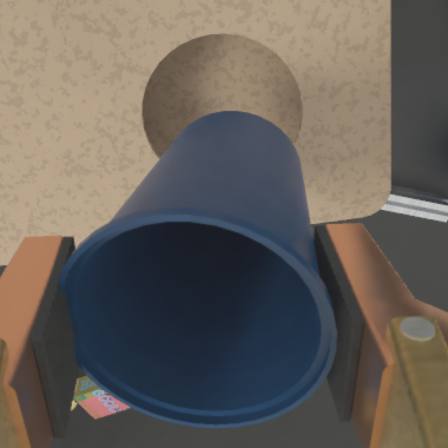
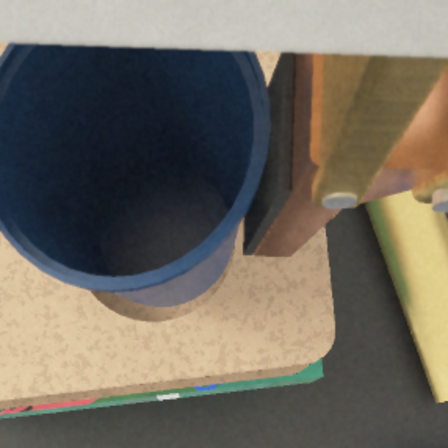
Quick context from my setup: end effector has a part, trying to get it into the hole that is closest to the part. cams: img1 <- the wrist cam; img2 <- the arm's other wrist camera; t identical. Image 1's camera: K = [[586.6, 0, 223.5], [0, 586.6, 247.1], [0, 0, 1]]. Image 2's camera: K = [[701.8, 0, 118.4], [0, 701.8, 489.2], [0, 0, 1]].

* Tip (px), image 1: (234, 174)
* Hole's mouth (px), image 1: (222, 116)
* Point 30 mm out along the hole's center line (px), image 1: (222, 162)
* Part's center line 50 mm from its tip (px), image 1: (199, 307)
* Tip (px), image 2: (164, 236)
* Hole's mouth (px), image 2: (153, 240)
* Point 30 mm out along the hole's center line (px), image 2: (153, 198)
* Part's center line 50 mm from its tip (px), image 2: (125, 153)
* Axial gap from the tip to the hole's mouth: 23.1 mm
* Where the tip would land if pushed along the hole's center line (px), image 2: (163, 264)
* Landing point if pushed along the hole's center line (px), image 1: (232, 138)
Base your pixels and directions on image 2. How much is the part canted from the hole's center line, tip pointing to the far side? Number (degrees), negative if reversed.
2
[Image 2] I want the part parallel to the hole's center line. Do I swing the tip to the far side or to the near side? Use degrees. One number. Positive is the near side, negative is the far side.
2
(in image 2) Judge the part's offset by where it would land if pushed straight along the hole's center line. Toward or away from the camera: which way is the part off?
Toward the camera
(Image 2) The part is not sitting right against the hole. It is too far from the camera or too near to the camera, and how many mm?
Too near to the camera, by 6.4 mm.
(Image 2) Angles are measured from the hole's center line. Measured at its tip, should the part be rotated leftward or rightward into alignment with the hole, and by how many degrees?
Leftward, 8°
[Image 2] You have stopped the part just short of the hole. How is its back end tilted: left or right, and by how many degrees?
Left, 8°
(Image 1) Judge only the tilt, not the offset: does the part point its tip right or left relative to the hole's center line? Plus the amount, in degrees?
Right, 8°
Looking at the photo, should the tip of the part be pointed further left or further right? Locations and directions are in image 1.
It should be pointed further left.
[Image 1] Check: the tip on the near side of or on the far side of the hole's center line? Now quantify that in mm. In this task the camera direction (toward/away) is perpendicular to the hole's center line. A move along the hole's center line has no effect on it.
Far side, 6.4 mm
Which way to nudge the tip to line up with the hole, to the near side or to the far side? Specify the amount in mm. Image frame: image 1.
Near side, 6.4 mm
